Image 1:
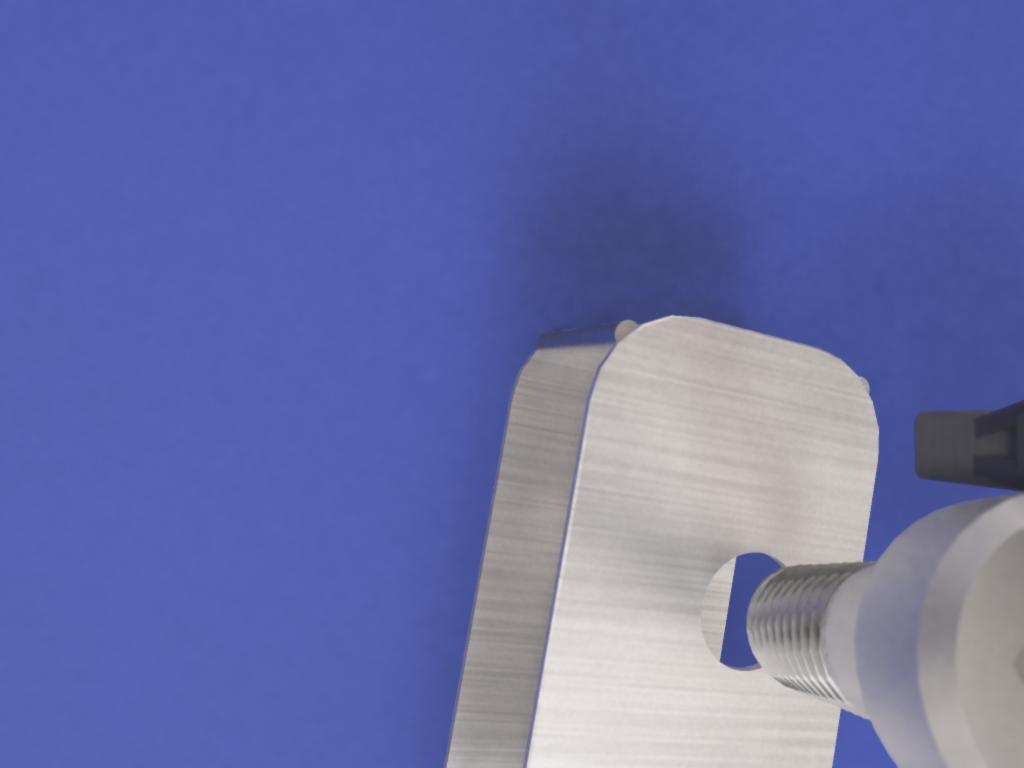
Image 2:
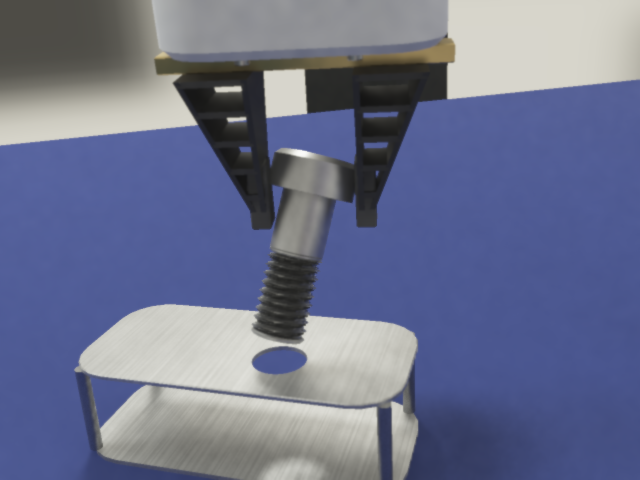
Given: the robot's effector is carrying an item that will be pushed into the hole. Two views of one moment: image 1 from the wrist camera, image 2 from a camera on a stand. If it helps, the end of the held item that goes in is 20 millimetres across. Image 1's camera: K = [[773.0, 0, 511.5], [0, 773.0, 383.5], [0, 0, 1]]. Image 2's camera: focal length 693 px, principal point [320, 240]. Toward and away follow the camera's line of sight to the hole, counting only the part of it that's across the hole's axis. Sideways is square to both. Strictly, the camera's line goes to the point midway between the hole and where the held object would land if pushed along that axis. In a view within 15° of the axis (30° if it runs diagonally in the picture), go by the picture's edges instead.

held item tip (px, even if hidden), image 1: [804, 627]
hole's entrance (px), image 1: [751, 611]
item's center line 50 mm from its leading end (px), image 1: [999, 659]
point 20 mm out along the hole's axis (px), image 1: [836, 649]
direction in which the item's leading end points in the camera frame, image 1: [-0.02, 0.24, 0.97]
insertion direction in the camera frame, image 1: [-0.34, 0.00, 0.94]
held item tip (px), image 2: [276, 336]
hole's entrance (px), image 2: [279, 359]
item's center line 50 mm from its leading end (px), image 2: [308, 200]
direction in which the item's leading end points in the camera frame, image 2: [-0.23, 0.97, 0.05]
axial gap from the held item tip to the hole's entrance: 10.6 mm
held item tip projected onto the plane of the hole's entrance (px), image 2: [279, 362]
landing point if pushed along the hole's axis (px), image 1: [762, 609]

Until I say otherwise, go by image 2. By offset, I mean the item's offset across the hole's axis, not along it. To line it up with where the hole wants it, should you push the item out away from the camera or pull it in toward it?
Push out

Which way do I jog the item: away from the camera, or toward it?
away

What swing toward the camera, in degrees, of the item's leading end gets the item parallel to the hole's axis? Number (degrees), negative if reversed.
-15.7

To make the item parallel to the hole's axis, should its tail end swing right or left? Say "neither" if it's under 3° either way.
left
